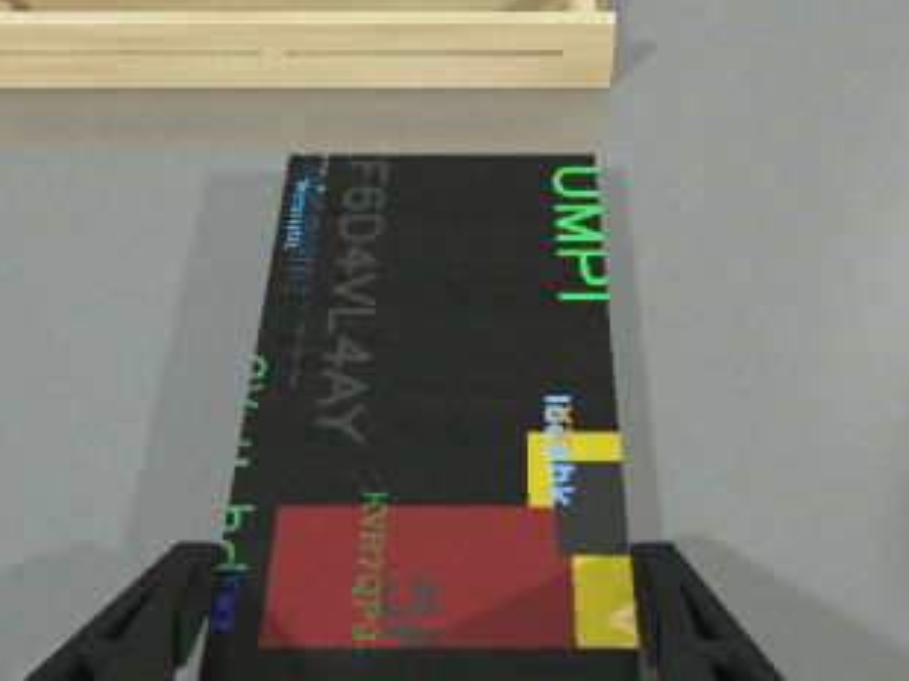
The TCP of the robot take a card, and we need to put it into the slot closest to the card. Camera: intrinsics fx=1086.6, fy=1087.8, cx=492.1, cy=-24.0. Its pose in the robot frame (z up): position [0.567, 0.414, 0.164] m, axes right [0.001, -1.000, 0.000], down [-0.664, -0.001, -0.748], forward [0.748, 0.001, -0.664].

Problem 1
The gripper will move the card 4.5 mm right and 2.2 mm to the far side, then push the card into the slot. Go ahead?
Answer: No. That move goes the wrong way. Move the card 4.5 mm left and 2.2 mm to the far side. Then push it straight in.
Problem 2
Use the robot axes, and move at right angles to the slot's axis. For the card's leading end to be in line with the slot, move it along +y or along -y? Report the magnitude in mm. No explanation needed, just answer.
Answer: 4.7 mm +y
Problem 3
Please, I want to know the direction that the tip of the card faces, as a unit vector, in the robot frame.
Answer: [1.00, 0.00, 0.01]
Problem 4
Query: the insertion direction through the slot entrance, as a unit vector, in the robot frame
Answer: [1.00, 0.00, 0.00]
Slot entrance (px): [423, 53]
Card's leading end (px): [442, 154]
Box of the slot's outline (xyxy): [291, 51, 556, 56]
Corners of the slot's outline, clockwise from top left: [291, 51], [556, 51], [556, 56], [291, 55]
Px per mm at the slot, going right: 5.1
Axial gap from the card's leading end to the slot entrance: 26.8 mm
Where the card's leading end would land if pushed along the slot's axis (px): [447, 47]
